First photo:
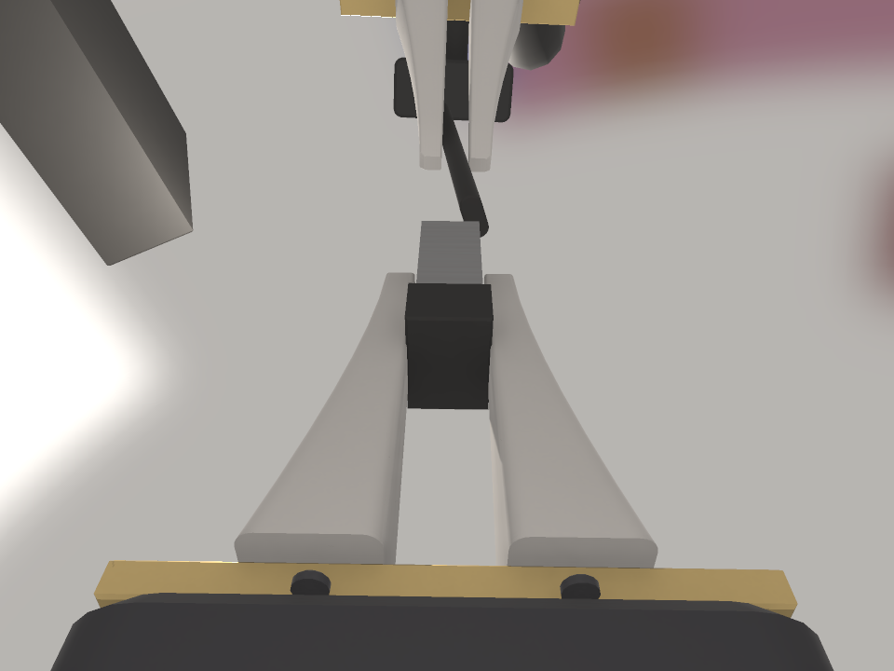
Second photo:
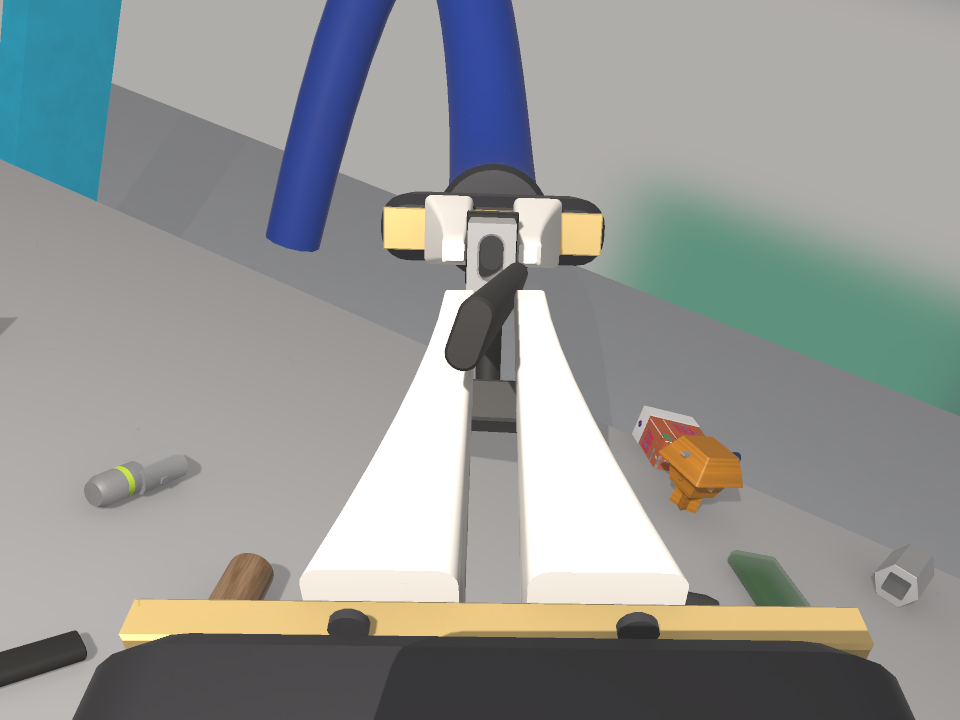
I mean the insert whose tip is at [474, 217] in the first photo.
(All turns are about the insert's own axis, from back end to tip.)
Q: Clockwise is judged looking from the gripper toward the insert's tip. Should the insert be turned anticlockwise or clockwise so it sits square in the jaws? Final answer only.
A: anticlockwise
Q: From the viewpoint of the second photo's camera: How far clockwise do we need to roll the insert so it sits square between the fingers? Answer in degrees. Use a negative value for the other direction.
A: -20
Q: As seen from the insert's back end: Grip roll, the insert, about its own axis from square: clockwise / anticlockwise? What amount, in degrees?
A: clockwise, 20°
